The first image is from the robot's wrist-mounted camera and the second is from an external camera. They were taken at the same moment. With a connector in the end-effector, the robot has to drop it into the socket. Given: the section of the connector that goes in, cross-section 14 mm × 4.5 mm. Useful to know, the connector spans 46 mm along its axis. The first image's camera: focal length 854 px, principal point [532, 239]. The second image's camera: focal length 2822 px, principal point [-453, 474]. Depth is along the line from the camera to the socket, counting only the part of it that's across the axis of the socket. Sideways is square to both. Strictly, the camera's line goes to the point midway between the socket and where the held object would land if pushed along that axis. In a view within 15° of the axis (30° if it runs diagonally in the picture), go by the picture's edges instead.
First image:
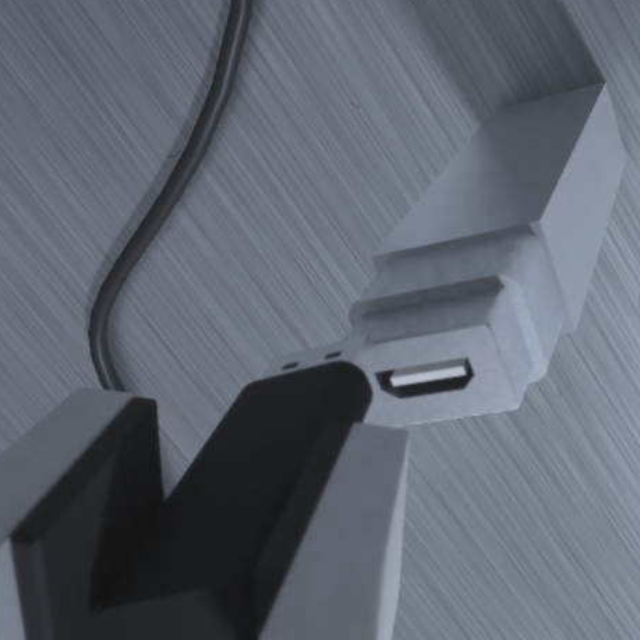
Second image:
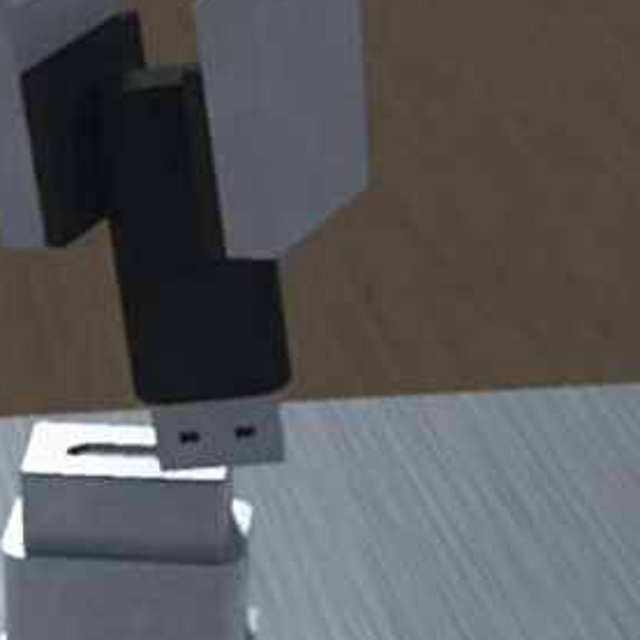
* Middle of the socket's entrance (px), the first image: [425, 379]
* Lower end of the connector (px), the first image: [327, 358]
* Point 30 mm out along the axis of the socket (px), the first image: [339, 537]
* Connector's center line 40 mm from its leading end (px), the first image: [206, 577]
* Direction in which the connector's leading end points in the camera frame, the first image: [0.06, -0.38, 0.92]
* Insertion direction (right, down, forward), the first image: [0.19, -0.41, 0.89]
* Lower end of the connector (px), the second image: [223, 460]
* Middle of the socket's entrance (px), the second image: [127, 450]
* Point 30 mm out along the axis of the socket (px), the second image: [128, 209]
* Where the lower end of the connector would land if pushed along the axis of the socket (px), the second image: [223, 480]
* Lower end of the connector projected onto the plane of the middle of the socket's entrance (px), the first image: [334, 349]

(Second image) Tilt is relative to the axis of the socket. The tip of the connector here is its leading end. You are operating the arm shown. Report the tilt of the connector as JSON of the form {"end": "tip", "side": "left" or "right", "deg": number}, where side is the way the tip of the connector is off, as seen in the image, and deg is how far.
{"end": "tip", "side": "right", "deg": 8.1}

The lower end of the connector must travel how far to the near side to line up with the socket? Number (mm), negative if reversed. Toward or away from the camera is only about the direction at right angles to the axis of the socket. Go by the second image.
-8

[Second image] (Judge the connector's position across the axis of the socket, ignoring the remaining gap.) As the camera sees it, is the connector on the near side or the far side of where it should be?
the near side

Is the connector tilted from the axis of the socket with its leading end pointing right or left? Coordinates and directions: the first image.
Left

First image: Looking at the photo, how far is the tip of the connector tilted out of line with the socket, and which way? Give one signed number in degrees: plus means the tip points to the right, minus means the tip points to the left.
-5.2°
